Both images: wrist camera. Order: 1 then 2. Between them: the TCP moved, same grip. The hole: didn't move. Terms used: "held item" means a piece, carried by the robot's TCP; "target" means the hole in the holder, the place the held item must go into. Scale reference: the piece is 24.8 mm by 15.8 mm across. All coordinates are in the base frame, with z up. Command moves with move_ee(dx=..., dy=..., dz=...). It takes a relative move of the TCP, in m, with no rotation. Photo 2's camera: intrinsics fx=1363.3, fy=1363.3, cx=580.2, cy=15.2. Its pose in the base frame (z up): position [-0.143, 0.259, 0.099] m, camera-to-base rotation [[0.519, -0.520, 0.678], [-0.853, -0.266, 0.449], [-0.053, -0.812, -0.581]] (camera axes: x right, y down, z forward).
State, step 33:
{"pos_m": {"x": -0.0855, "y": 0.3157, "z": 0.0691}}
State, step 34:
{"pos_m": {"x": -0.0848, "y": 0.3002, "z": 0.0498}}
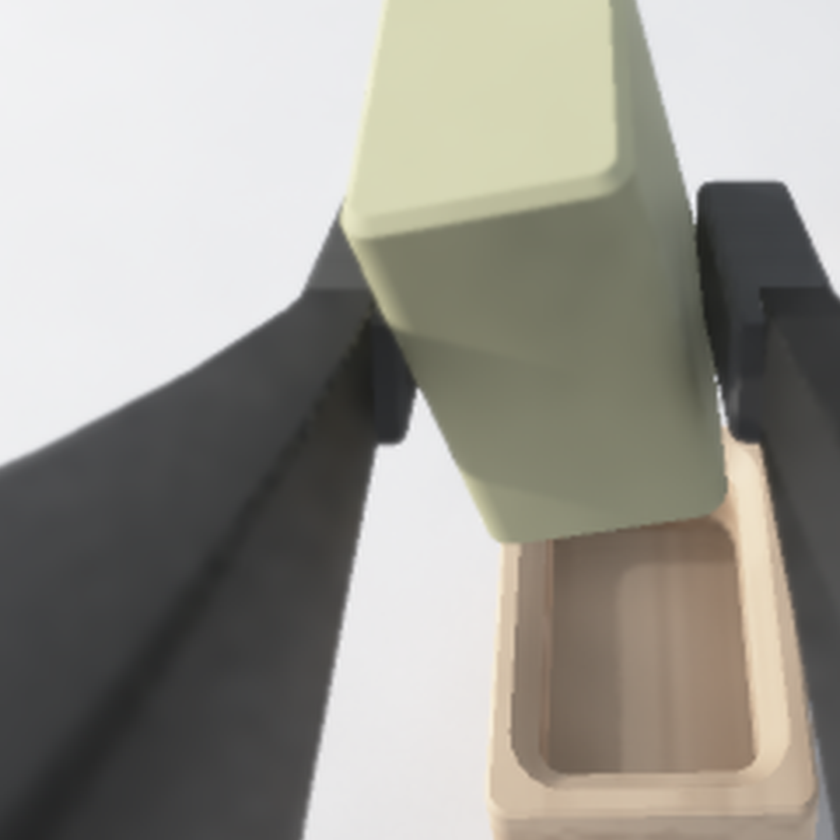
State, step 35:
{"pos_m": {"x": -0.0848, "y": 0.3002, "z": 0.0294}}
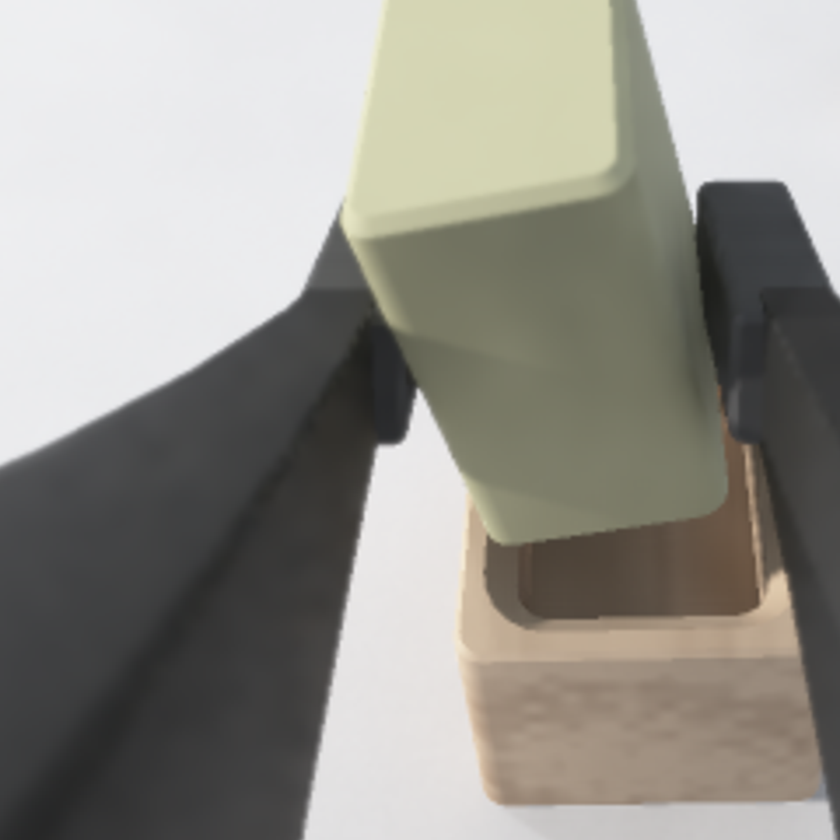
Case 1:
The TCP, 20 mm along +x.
move_ee(dx=0.0200, dy=0.0000, dz=0.0000)
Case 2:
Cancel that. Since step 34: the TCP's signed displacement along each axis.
{"x": 0.0000, "y": 0.0000, "z": -0.0204}
